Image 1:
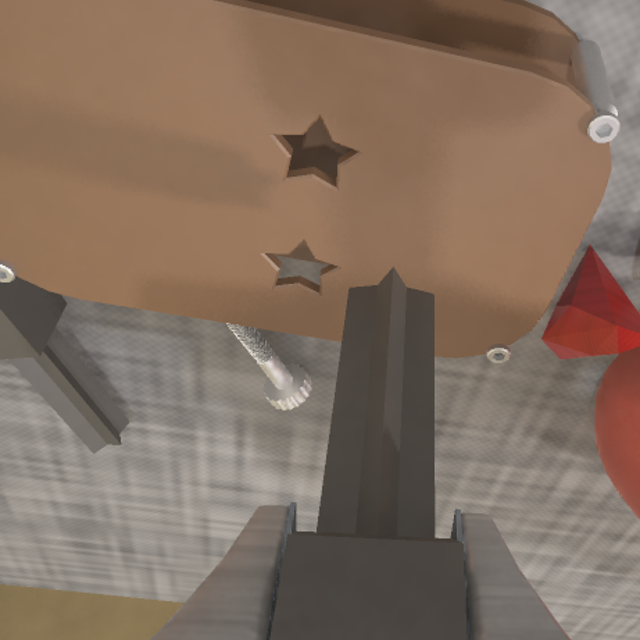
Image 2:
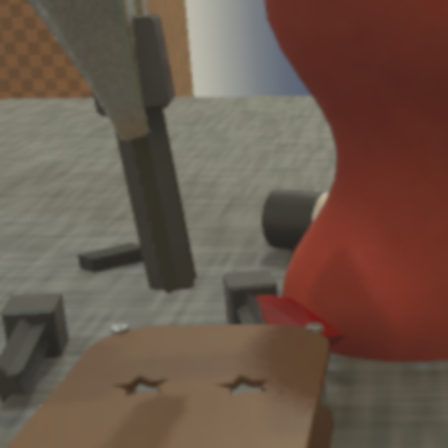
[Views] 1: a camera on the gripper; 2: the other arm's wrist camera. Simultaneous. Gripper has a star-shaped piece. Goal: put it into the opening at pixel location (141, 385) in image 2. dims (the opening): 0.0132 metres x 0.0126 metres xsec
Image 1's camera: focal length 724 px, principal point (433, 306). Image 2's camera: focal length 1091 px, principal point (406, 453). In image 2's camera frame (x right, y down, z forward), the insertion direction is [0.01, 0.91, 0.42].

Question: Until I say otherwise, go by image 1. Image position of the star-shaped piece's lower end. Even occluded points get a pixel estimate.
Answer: (391, 297)
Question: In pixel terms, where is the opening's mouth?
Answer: (314, 156)
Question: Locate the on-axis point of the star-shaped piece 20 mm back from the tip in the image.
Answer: (384, 400)
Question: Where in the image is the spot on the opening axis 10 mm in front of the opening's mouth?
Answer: (305, 196)
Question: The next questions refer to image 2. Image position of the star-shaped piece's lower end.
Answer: (175, 287)
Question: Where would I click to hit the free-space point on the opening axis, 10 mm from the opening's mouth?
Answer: (137, 346)
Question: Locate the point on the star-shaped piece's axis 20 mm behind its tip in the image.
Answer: (159, 208)
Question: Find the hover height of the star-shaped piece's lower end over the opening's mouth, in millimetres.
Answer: 20
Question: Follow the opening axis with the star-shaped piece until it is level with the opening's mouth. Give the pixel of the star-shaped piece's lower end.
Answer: (183, 364)
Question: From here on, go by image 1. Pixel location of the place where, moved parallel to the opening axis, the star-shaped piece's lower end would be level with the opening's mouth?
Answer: (398, 209)
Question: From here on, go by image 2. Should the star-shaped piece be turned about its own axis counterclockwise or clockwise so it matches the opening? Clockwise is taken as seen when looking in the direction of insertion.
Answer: clockwise
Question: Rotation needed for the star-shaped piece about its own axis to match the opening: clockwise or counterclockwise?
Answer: clockwise
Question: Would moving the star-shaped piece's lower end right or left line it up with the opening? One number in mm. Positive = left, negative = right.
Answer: 11
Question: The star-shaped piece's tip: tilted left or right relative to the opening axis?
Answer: right
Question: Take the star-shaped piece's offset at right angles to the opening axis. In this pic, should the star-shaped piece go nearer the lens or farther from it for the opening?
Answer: Nearer
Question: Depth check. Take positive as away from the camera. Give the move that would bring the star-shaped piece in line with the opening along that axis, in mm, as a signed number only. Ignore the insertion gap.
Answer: -13
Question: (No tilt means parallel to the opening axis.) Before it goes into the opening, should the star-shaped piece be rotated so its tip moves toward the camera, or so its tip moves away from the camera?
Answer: It should be rotated so its tip moves away from the camera.
